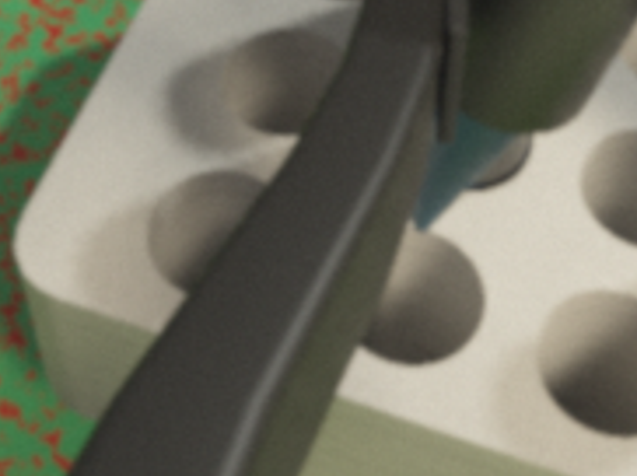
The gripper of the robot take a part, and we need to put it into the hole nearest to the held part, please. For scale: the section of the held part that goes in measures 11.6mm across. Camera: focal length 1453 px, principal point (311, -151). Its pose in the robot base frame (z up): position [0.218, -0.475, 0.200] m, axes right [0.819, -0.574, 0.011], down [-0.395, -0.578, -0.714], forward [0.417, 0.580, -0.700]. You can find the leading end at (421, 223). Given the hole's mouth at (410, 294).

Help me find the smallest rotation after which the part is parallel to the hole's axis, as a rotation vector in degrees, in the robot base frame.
[-8, -9, 0]

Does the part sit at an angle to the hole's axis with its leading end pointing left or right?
Left

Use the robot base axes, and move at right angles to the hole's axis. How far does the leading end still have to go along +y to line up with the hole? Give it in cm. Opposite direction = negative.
+0.24

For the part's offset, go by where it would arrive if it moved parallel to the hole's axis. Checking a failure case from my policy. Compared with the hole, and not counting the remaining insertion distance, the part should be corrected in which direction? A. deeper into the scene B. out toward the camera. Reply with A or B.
A

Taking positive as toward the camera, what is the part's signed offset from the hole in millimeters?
+3.1 mm

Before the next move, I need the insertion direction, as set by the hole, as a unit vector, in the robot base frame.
[0.00, 0.00, -1.00]

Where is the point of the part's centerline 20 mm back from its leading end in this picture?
(472, 125)

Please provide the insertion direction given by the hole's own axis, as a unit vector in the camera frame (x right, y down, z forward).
[-0.01, 0.71, 0.70]

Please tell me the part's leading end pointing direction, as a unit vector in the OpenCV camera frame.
[-0.21, 0.68, 0.70]

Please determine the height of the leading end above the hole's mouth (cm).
2.18

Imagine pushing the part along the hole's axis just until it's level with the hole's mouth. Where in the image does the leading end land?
(409, 318)

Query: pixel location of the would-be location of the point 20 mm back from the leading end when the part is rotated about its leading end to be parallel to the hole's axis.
(433, 119)

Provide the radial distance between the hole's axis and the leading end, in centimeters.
0.31

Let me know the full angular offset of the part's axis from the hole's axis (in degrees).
12
